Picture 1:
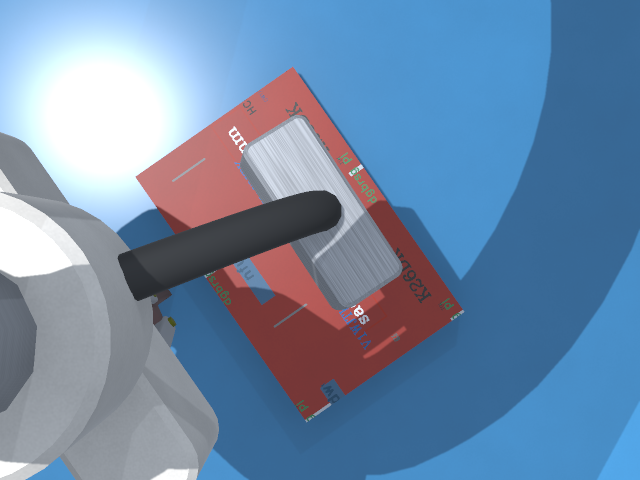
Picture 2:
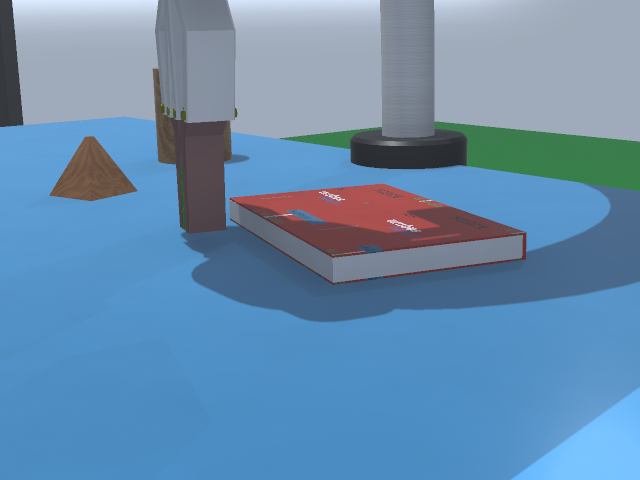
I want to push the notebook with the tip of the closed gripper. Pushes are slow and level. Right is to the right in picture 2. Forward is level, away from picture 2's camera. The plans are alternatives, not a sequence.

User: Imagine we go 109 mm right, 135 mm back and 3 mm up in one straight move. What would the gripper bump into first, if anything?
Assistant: The notebook

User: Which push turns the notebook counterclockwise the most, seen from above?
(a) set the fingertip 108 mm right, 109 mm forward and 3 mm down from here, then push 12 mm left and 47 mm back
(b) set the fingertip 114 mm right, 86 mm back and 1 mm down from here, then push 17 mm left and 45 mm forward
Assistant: (a)

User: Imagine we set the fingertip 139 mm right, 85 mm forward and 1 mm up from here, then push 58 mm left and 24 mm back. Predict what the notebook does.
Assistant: It slides, and turns counterclockwise by about 15° (seen from above).

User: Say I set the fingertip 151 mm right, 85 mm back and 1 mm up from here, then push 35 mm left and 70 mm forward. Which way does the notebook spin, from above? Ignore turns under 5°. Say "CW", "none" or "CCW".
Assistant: CCW

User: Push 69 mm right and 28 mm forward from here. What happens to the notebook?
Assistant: It slides, and turns clockwise by about 20° (seen from above).

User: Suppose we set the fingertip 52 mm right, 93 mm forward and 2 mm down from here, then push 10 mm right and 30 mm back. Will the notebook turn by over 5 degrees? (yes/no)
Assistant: no

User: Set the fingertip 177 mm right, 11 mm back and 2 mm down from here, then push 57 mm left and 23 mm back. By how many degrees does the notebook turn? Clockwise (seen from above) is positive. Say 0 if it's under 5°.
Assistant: 17

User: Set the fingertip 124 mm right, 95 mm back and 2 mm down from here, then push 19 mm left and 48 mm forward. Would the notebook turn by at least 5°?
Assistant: No

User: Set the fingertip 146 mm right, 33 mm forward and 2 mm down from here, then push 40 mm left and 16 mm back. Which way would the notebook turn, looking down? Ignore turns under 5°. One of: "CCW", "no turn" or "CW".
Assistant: no turn

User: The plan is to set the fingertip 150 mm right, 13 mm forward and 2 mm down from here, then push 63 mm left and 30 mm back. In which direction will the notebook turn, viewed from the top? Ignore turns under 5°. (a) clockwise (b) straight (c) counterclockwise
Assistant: a

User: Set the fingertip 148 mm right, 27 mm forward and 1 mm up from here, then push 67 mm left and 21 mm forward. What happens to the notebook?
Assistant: It slides, and turns counterclockwise by about 25° (seen from above).

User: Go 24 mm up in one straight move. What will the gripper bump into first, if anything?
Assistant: Nothing

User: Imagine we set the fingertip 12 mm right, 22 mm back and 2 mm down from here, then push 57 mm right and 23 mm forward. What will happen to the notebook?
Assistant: It slides along with almost no turn.

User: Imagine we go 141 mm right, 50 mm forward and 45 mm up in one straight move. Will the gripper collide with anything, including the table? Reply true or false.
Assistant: false
